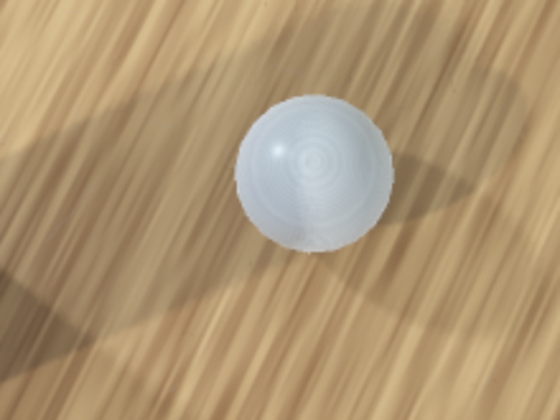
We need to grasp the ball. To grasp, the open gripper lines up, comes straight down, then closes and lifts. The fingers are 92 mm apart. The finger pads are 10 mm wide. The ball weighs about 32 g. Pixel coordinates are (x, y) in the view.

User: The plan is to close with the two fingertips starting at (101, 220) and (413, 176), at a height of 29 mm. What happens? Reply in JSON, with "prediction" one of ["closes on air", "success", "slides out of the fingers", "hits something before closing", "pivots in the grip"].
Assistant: {"prediction": "success"}
